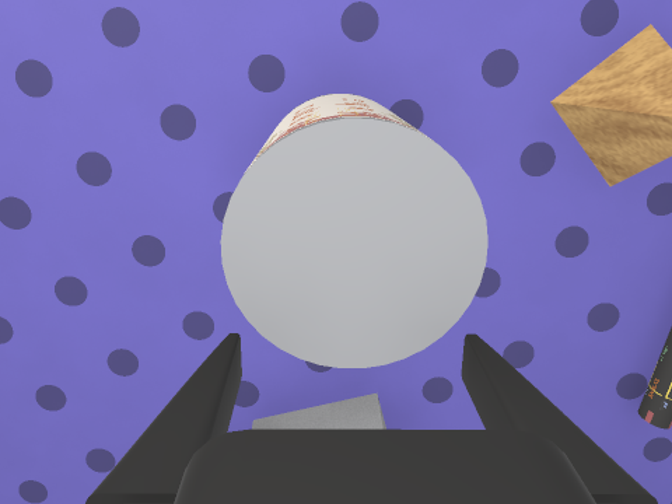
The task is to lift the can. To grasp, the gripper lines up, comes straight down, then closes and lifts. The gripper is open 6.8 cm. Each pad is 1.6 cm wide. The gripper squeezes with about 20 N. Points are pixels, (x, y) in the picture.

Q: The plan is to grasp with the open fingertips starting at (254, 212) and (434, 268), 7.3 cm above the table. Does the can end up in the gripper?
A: No.
